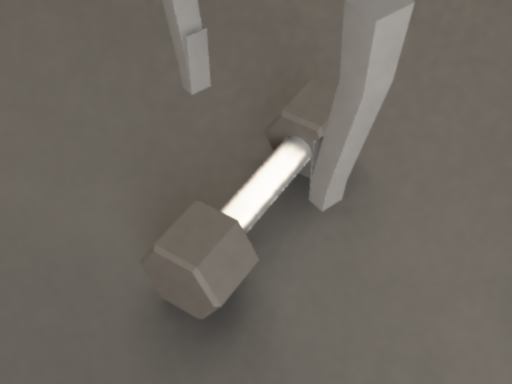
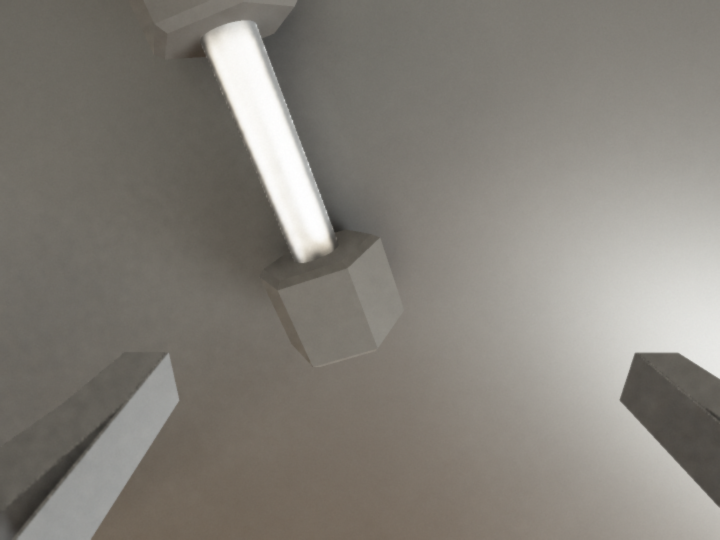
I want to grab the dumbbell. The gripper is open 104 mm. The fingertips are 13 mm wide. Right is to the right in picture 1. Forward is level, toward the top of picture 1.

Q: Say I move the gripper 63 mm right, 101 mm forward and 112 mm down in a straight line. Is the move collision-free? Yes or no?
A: No
